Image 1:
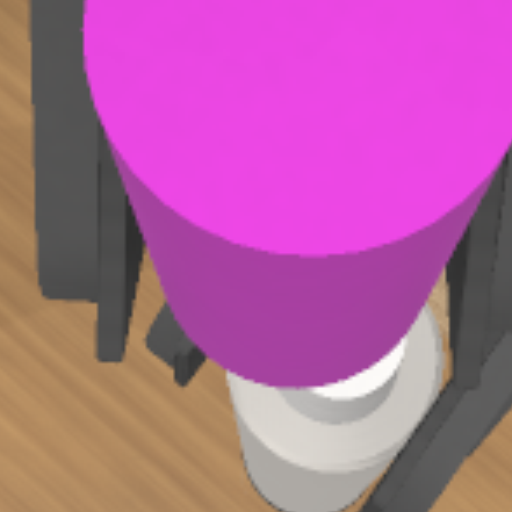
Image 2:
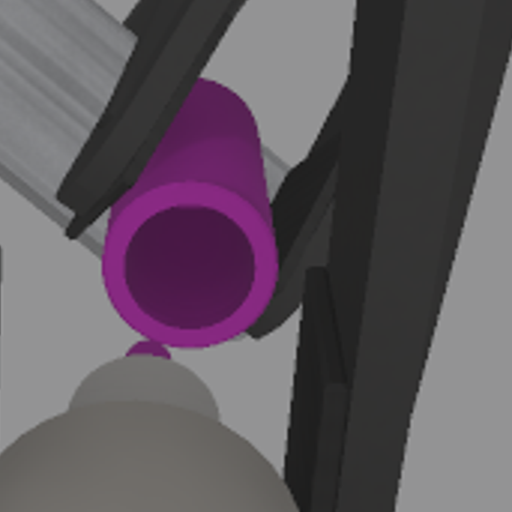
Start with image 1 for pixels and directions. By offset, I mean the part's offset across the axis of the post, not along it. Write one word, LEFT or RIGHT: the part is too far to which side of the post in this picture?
LEFT
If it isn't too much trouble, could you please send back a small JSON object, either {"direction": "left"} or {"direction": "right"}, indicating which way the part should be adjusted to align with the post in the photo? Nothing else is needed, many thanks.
{"direction": "right"}
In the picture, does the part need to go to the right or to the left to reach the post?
It needs to go to the right.
